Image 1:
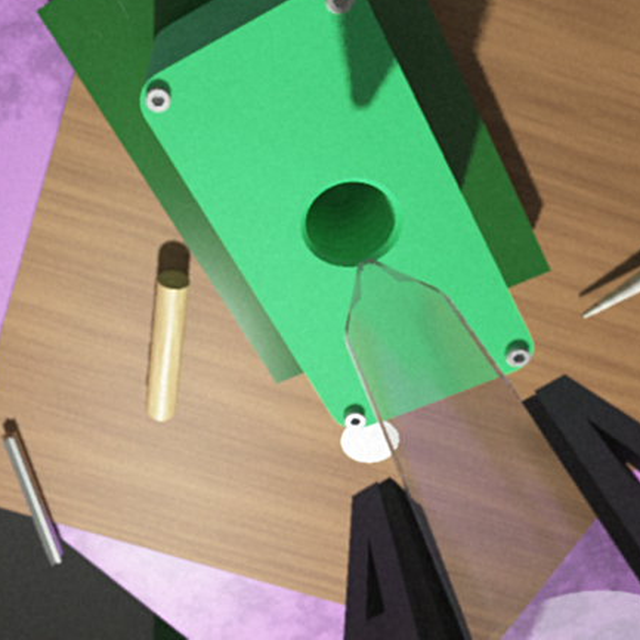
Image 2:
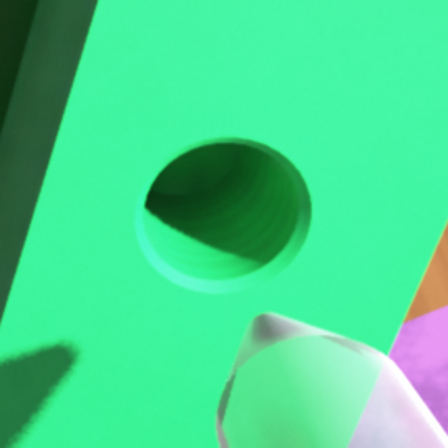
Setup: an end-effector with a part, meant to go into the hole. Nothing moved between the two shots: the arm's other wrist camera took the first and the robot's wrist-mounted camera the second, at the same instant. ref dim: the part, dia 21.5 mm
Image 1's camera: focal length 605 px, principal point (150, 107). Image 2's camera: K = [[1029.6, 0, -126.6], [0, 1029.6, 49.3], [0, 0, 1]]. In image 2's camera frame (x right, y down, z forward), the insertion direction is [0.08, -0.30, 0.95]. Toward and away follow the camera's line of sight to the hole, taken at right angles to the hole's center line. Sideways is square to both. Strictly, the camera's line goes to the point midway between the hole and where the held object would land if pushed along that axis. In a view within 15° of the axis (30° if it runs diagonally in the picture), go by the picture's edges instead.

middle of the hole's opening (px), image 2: (222, 217)
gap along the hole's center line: 24.8 mm
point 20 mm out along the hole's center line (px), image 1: (373, 267)

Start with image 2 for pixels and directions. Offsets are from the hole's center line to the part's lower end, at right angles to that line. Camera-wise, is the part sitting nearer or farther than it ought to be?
farther

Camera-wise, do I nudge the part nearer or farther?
nearer
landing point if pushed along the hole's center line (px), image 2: (221, 240)
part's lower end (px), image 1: (368, 269)
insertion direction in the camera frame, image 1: [0.06, -0.32, 0.95]
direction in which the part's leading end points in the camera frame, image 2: [0.10, -0.26, 0.96]
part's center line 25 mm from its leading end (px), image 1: (413, 350)

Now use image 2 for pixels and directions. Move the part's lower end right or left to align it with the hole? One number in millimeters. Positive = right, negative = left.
1.8

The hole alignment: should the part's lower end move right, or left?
right
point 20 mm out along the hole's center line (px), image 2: (259, 285)

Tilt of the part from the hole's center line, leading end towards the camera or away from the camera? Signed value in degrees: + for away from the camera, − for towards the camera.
3

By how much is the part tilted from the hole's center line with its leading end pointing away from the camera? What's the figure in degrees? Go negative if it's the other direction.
3
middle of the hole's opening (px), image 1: (351, 224)
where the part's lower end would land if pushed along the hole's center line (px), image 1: (341, 214)
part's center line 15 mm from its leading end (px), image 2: (303, 398)
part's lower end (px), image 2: (267, 331)
